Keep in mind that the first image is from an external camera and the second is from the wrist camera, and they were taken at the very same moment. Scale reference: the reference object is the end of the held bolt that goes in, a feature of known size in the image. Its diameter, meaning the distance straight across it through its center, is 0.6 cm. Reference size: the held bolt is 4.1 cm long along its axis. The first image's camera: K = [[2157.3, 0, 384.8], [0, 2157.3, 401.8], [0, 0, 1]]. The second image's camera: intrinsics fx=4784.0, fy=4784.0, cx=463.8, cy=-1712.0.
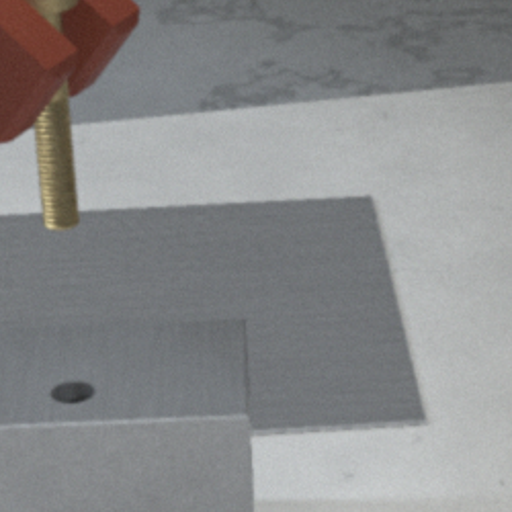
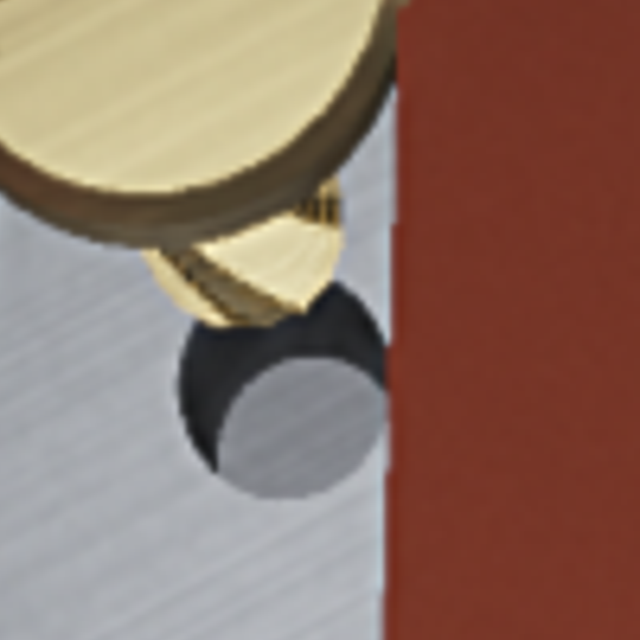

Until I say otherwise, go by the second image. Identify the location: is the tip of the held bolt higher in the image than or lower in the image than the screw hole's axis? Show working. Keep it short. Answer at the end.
Tip at (243, 220), screw hole at (284, 382)
Gap along the axis ≈ 31.7 mm
Pushed straight in, it lands at (287, 354)
Its miss has a component of 27.9 px up in the image
Scale that way ≈ 31.29 px/mm
Offset = 27.9 / 31.29 = 0.9 mm
Answer: higher
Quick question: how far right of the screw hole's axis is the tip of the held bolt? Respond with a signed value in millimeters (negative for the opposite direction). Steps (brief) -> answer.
Tip at (243, 220), screw hole at (284, 382)
Gap along the axis ≈ 31.7 mm
Pushed straight in, it lands at (287, 354)
Its miss has a component of 2.1 px right
Scale that way ≈ 28.86 px/mm
Offset = 2.1 / 28.86 = 0.1 mm
Answer: 0.1
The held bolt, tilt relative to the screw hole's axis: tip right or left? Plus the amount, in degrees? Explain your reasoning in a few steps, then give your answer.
Tip at (243, 220)
30 mm back along its center line: (181, 34)
If it were straight, that would be at (181, 34)
The difference has a component of 0.0 px left
At about 42.53 px/mm, that's 0.0 / 42.53 = 0.0 mm
Its top leans asin(0.0 / 30) = 0° that way
Answer: 0°
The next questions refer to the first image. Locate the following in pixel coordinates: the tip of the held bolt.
(61, 223)
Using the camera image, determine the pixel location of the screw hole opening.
(72, 392)
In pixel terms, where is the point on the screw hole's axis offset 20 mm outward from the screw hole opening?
(62, 286)
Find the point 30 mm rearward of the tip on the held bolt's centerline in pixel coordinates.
(45, 46)
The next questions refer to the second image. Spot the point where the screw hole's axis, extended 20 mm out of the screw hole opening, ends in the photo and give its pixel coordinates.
(258, 306)
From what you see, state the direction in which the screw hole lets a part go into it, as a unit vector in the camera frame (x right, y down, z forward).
[0.01, 0.50, 0.87]
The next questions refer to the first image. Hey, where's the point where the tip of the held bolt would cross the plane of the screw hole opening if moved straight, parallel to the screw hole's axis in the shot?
(77, 393)
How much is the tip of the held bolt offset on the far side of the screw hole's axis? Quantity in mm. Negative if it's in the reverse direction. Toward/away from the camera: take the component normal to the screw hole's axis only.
-0.5
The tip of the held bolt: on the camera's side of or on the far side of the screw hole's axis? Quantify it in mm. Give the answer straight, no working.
camera's side, 0.5 mm
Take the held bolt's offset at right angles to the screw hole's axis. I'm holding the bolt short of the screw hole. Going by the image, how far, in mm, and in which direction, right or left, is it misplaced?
0.7 mm, right
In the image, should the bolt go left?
Yes
